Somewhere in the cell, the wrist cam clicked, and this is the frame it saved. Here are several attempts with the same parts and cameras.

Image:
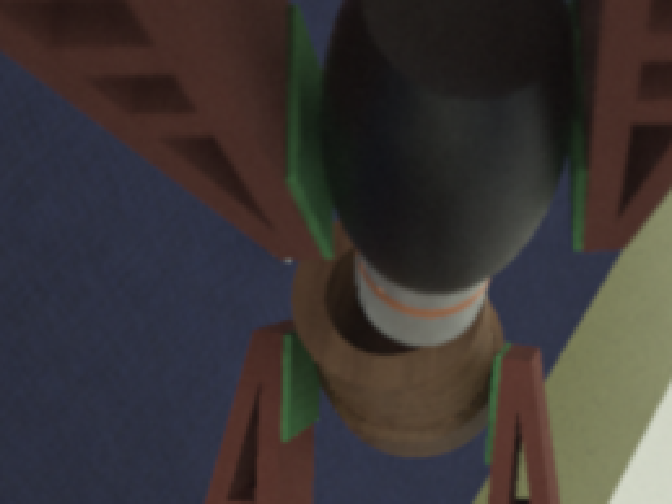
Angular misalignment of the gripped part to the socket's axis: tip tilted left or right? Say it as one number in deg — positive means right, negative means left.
-9

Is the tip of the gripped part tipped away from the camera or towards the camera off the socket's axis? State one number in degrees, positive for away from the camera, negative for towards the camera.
7
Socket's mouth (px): [388, 295]
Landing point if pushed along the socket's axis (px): [422, 294]

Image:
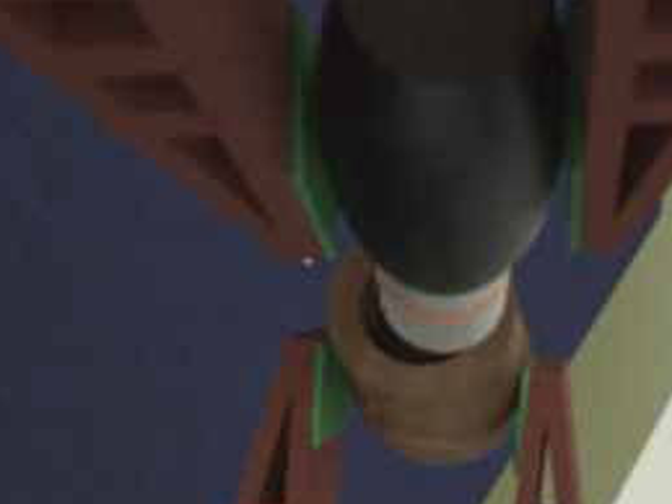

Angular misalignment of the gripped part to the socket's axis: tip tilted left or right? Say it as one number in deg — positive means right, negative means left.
-5

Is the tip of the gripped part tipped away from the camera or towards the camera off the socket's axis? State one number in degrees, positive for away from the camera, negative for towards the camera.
4
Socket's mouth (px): [421, 306]
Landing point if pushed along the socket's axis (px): [445, 305]

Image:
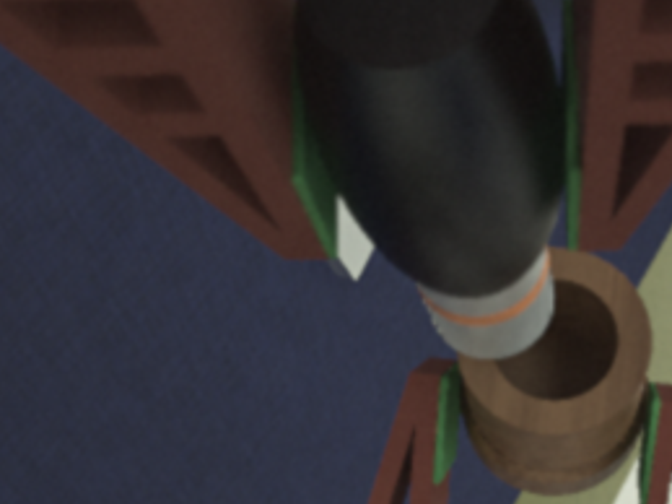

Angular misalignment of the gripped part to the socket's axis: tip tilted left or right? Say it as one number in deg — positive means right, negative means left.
3

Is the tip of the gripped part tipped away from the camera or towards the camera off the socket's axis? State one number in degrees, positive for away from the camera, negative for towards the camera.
0

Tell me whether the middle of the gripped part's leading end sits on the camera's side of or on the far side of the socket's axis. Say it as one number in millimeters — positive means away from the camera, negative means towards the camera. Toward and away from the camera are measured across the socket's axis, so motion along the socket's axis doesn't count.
5.1
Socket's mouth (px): [554, 339]
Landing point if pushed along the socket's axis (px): [492, 304]

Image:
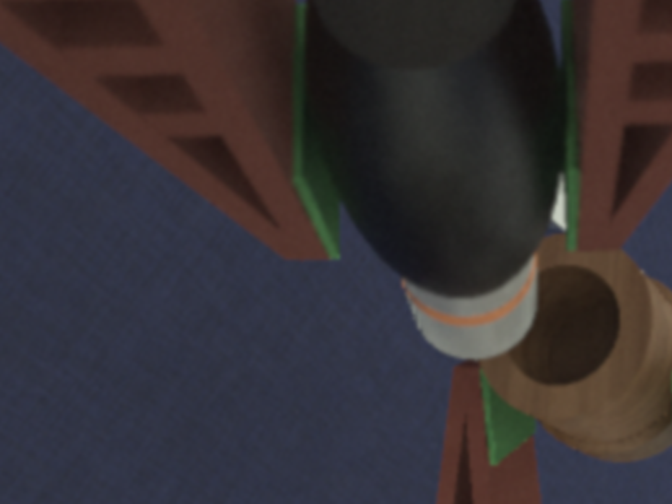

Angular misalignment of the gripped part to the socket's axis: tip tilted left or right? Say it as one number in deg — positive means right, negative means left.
-20

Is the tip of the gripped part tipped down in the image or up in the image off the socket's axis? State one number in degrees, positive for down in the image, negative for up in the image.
5

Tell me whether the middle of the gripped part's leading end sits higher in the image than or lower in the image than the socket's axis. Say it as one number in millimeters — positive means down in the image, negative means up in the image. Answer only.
-1.4
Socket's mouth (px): [561, 325]
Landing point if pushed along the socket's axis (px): [501, 320]

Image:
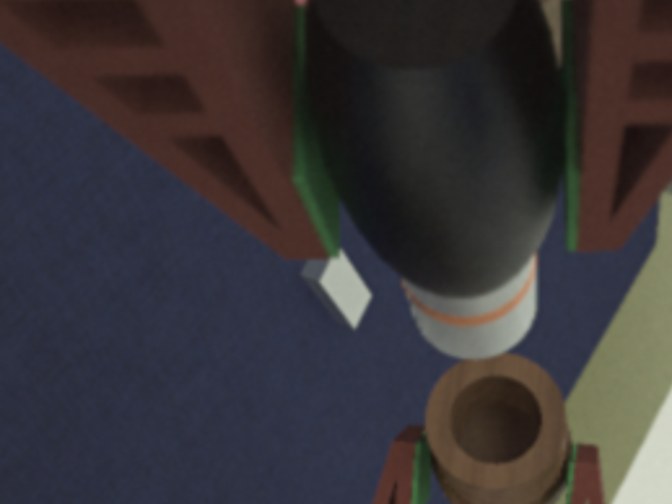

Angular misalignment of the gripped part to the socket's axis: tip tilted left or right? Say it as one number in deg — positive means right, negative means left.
0

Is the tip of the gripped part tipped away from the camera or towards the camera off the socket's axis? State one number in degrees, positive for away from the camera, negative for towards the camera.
0

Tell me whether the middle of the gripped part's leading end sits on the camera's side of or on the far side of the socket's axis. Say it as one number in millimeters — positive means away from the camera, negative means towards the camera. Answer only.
0.0
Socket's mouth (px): [496, 419]
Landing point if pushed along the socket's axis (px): [496, 419]

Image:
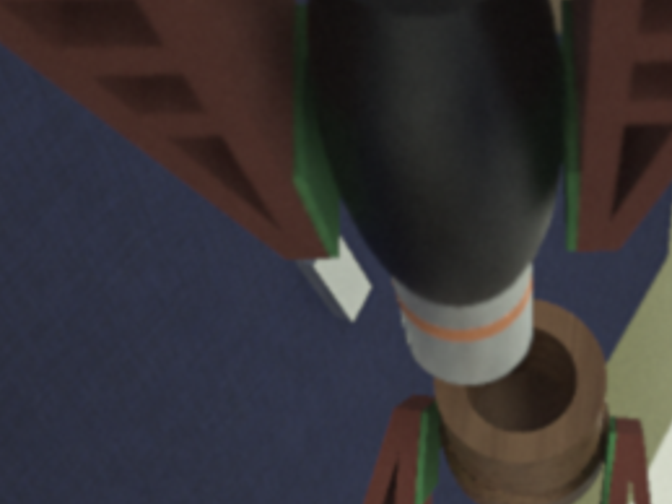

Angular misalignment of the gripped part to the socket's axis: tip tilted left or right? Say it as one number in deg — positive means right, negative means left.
-2

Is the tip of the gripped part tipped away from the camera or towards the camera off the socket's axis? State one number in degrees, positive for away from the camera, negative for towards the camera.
-5
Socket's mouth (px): [520, 378]
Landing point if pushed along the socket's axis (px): [479, 382]

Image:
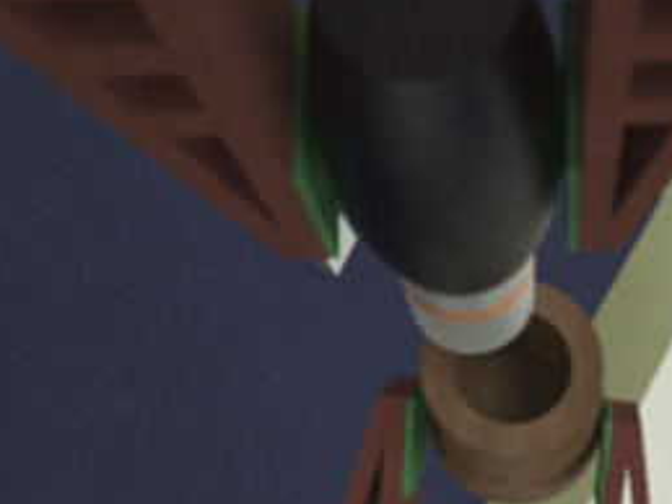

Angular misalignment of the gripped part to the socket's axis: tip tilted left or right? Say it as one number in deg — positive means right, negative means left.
0

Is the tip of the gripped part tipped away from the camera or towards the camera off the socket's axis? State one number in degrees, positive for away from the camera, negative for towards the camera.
0

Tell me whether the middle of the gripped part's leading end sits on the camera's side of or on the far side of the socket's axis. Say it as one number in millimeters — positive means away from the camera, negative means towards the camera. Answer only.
6.5
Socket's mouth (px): [512, 366]
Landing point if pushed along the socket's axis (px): [476, 323]
